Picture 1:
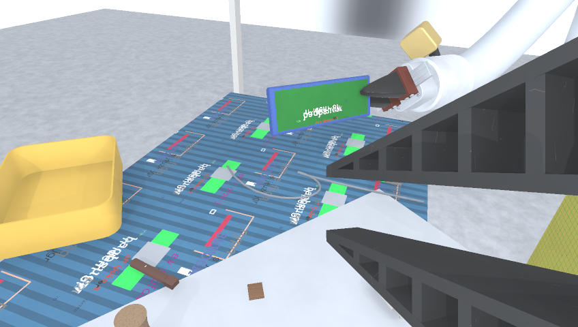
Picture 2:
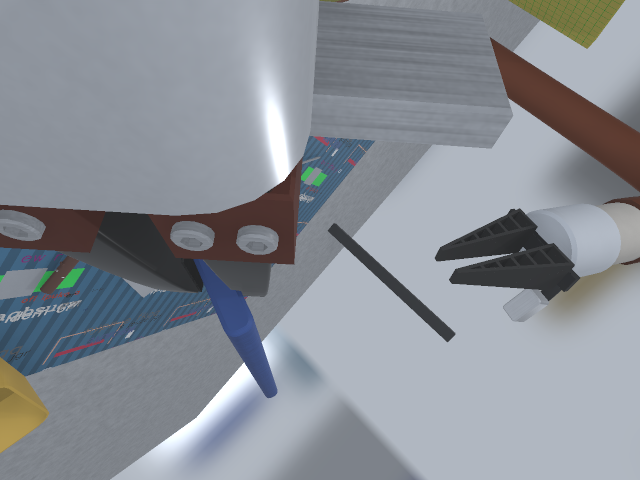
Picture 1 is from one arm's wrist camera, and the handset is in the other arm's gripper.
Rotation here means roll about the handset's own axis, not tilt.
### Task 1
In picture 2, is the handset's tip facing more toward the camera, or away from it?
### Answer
away
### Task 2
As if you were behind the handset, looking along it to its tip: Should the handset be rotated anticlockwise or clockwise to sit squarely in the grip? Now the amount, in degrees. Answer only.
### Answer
clockwise, 31 deg
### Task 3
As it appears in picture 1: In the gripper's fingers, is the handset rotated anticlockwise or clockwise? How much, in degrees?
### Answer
clockwise, 31 deg
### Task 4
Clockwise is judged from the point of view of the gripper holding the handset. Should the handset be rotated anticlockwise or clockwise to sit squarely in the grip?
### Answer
clockwise
